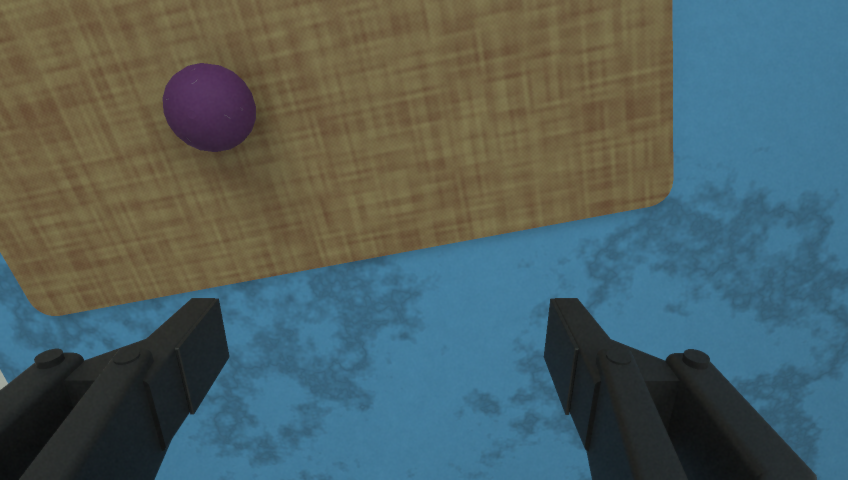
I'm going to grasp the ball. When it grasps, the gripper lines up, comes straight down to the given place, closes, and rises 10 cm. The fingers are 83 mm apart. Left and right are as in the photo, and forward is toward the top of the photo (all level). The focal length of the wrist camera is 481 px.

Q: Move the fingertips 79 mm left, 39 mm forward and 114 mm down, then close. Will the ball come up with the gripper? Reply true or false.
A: true
